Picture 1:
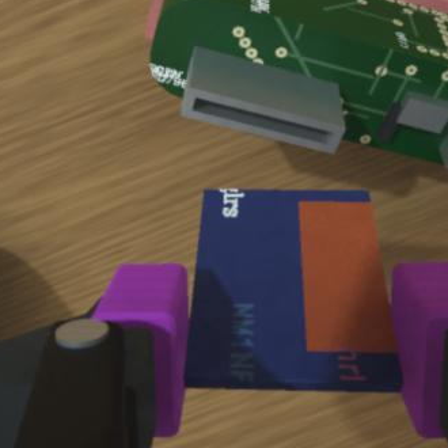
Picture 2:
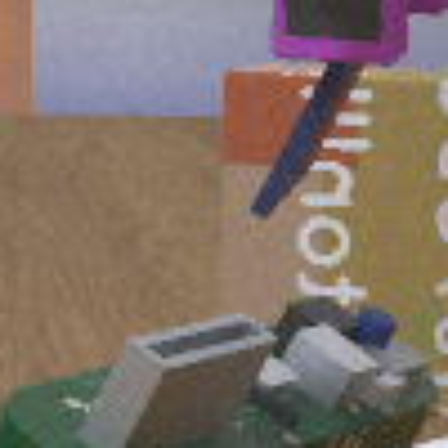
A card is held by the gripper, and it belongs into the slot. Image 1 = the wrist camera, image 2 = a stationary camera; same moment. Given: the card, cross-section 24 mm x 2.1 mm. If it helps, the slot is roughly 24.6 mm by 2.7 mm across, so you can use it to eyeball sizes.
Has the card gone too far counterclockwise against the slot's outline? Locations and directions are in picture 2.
Yes

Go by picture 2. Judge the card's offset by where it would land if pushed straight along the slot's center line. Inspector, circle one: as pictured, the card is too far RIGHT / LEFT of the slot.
Left

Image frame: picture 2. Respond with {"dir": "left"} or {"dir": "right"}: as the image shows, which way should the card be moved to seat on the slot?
{"dir": "right"}

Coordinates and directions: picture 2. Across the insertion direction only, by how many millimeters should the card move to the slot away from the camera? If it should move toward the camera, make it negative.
-3 mm

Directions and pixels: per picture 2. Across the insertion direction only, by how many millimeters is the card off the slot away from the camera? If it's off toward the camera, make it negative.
+3 mm
